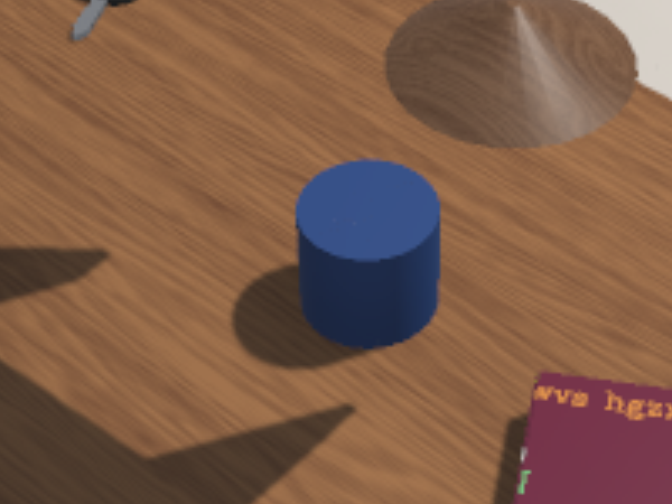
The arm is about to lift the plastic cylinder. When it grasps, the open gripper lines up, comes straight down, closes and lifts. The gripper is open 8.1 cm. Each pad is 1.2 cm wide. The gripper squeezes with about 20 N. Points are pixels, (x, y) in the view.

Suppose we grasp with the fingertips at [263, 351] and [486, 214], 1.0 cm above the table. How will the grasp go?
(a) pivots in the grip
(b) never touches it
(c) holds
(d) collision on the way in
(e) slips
c
